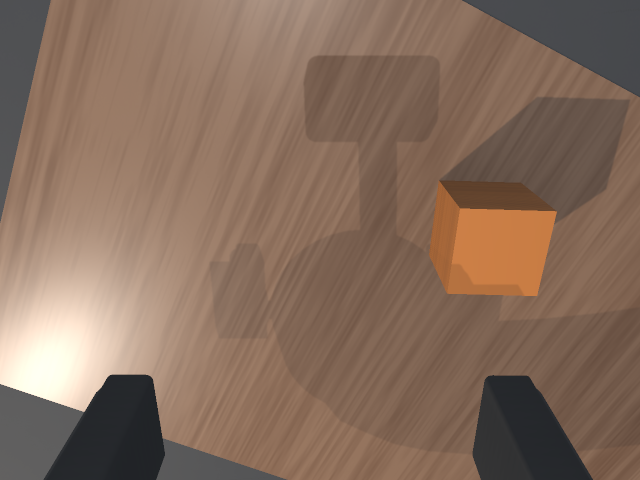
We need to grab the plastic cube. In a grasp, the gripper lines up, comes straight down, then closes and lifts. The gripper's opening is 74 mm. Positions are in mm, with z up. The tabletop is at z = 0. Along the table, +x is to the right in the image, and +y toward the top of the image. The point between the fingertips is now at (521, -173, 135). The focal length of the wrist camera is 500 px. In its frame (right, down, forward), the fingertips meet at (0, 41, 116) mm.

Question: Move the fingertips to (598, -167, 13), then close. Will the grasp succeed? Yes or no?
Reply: Yes

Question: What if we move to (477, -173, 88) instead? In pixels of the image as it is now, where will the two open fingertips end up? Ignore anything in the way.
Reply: (63, 311) and (295, 311)

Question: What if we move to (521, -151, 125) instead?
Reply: (159, 313) and (477, 314)

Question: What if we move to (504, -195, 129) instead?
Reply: (110, 465) and (394, 466)

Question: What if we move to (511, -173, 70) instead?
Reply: (185, 283) and (396, 284)
